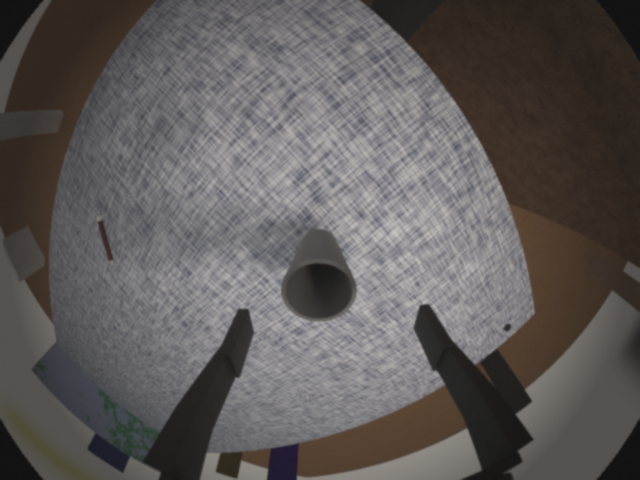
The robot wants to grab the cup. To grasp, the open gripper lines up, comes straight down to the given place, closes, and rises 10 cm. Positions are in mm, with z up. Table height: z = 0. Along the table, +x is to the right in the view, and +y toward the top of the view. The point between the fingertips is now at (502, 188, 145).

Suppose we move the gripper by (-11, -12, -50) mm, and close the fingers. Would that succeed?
Yes

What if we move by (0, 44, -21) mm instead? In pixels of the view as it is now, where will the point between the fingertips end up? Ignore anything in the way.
(335, 239)

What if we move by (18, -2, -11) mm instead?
(362, 313)

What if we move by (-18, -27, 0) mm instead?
(305, 352)

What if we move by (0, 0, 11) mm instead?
(336, 335)

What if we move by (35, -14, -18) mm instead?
(383, 318)

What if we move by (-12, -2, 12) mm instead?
(315, 339)

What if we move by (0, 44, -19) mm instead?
(336, 240)
